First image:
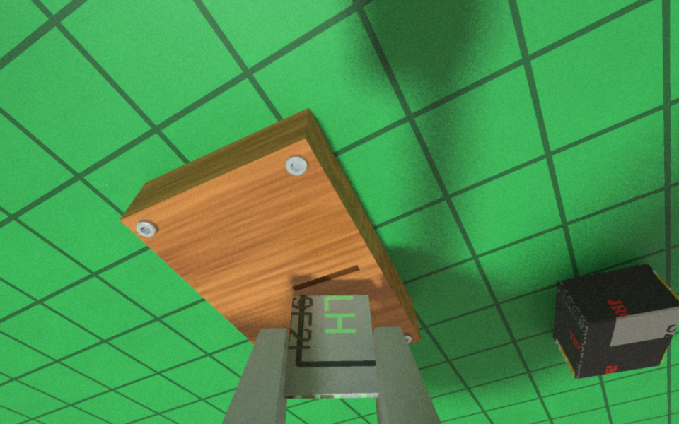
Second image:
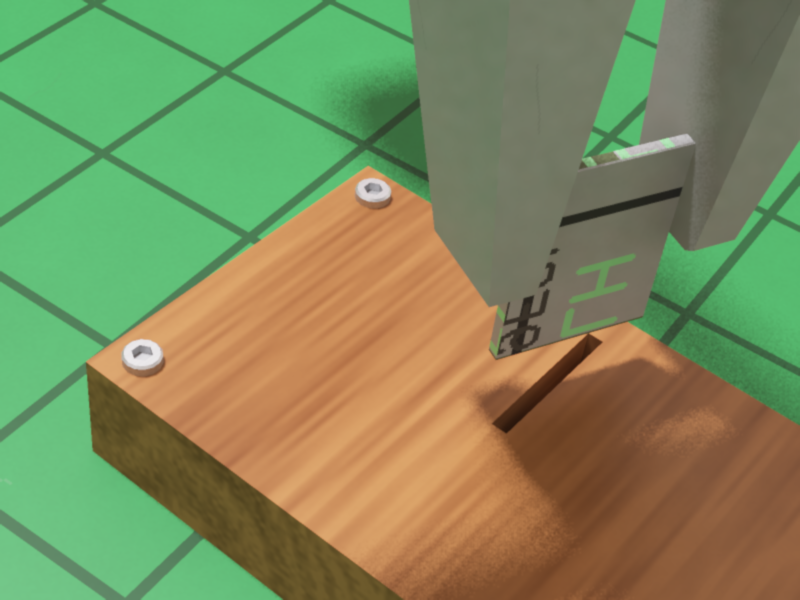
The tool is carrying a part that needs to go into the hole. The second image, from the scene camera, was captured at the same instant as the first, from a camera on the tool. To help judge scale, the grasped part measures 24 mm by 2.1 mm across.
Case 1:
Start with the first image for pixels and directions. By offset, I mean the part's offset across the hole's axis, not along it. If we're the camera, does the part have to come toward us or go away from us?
away from us
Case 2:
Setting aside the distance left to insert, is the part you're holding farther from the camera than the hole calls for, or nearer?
Nearer
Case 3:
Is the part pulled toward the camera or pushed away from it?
pulled
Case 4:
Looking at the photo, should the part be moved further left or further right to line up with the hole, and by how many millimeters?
Further left, 1.7 mm
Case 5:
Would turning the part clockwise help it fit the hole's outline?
No.
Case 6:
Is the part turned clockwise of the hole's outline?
Yes.
